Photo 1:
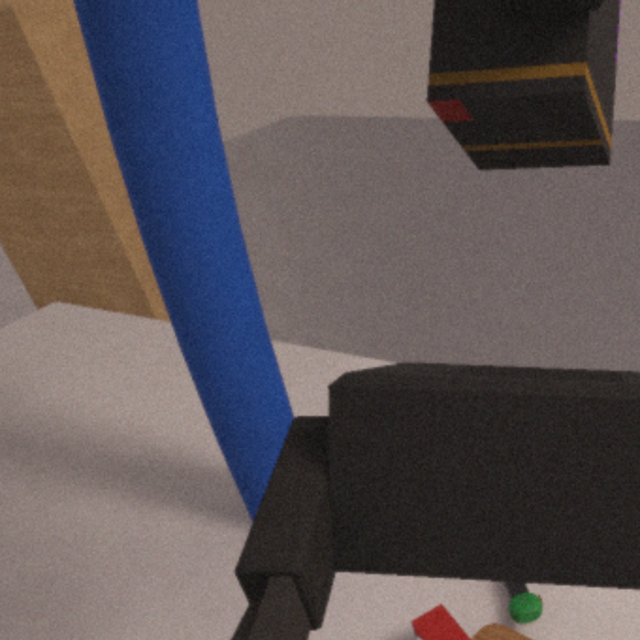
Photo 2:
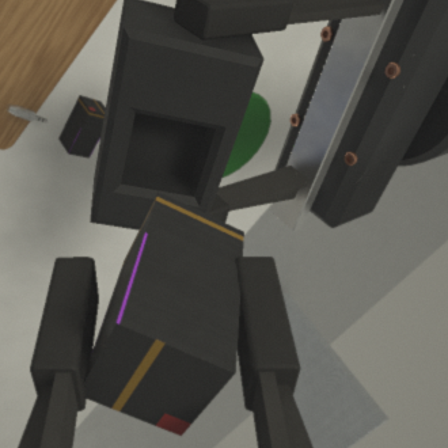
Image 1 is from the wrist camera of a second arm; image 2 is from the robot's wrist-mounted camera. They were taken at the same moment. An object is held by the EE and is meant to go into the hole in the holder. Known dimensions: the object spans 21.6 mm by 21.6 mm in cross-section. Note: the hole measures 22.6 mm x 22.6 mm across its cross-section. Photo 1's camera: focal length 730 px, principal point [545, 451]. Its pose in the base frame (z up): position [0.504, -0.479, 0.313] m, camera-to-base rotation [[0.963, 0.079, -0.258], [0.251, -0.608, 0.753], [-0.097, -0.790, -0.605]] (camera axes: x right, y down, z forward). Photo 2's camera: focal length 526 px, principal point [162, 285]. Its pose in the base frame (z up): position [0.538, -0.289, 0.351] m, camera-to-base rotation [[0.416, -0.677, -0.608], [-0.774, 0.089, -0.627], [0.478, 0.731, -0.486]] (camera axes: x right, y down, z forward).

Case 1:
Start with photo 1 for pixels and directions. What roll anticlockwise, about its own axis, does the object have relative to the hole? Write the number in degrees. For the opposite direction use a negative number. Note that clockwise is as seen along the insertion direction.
-10
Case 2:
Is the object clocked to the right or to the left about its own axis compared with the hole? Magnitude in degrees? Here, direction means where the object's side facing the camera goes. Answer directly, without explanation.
left, 10°
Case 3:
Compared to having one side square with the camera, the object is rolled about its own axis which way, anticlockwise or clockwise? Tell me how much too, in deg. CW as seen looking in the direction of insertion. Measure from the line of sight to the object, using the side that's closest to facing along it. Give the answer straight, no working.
clockwise, 17°
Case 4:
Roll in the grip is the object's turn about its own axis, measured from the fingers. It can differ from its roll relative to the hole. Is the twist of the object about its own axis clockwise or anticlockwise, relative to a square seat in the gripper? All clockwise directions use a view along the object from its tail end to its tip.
clockwise
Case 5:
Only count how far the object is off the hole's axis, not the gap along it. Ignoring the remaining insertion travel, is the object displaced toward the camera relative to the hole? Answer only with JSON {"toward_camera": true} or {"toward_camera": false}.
{"toward_camera": true}
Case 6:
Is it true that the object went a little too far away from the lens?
No
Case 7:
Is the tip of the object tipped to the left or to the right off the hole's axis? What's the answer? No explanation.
left
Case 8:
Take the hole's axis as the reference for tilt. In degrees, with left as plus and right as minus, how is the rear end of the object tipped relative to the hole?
-2°
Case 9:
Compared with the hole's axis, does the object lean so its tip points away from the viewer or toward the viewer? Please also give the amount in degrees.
toward, 12°
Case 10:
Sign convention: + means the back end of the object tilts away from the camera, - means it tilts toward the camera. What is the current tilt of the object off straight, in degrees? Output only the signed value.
+12
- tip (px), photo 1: [525, 135]
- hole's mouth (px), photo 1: [536, 373]
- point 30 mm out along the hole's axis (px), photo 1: [543, 171]
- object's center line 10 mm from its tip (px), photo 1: [529, 68]
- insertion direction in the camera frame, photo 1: [-0.04, 0.99, 0.17]
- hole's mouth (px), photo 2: [167, 161]
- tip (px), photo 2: [181, 246]
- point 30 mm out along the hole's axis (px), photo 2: [173, 224]
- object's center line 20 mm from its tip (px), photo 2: [170, 300]
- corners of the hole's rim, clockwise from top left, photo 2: [135, 115], [217, 132], [194, 200], [120, 187]
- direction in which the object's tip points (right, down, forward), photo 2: [0.15, -0.63, 0.76]
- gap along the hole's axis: 34.3 mm
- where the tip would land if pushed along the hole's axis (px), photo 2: [173, 170]
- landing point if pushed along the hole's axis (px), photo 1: [518, 373]
